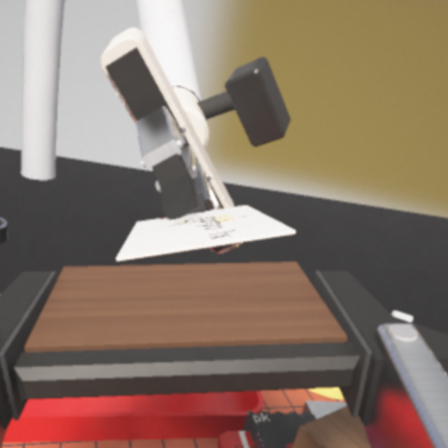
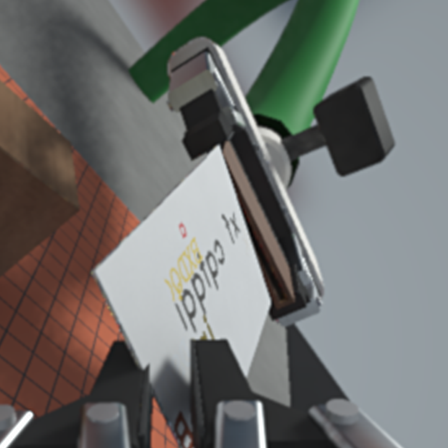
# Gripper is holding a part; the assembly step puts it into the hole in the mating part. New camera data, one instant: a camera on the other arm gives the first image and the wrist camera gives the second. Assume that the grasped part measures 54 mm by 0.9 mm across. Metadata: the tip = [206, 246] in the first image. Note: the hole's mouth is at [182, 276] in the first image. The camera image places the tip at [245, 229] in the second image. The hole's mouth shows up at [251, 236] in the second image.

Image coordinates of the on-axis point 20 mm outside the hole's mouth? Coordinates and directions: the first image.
[179, 248]
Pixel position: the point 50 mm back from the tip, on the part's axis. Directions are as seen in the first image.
[196, 224]
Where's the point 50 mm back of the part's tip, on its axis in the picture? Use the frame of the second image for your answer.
[205, 305]
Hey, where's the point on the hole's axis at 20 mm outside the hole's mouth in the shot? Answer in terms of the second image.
[251, 255]
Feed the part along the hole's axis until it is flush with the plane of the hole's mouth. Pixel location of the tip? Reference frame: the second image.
[246, 214]
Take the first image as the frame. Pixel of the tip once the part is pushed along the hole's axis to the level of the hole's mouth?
[212, 270]
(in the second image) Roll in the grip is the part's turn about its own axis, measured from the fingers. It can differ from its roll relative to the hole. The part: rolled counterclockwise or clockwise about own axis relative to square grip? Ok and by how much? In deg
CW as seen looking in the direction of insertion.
counterclockwise, 22°
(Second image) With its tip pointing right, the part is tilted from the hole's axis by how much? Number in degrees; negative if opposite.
11
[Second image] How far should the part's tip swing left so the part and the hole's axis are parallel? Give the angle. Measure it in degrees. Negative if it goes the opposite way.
11
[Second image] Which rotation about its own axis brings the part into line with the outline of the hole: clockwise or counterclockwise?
counterclockwise
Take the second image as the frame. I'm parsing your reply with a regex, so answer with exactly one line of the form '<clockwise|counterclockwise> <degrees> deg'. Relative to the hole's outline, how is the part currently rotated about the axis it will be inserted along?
clockwise 8 deg
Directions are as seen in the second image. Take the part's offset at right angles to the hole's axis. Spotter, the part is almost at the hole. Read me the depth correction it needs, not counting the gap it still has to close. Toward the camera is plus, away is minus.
-8 mm
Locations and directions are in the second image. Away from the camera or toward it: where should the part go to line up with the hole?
Away from it
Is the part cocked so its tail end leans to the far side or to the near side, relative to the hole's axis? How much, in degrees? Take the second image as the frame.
far side, 5°
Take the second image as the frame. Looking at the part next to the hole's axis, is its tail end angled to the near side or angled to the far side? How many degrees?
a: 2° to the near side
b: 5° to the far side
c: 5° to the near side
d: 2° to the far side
b
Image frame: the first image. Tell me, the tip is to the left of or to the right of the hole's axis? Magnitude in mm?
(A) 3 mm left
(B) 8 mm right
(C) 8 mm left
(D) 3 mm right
B
